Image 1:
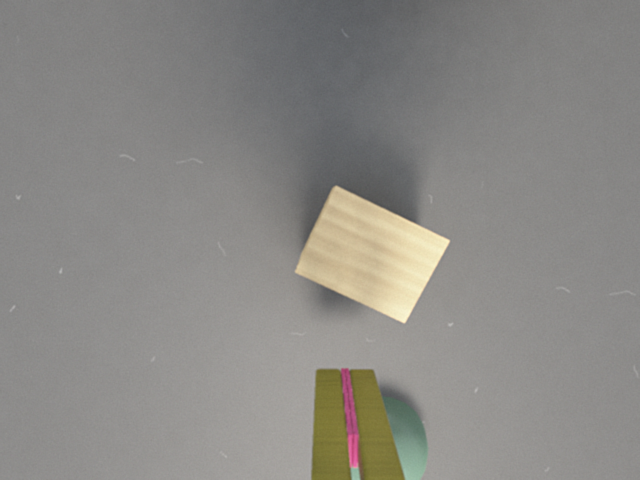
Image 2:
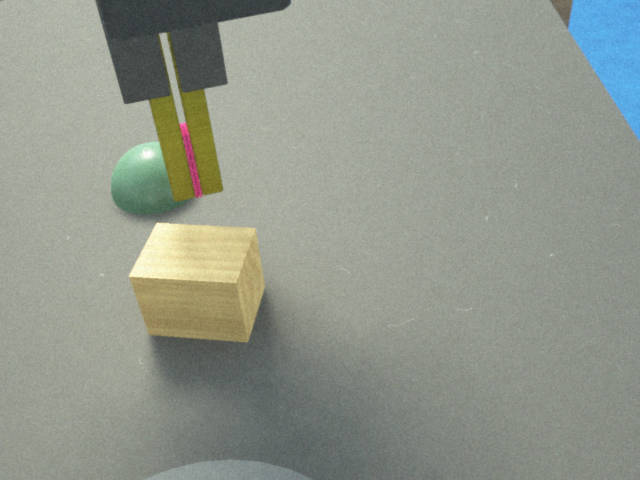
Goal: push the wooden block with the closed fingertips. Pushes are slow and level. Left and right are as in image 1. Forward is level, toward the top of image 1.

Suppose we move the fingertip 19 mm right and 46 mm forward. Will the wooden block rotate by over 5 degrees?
Yes.

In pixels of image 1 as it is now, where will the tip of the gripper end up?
[389, 282]
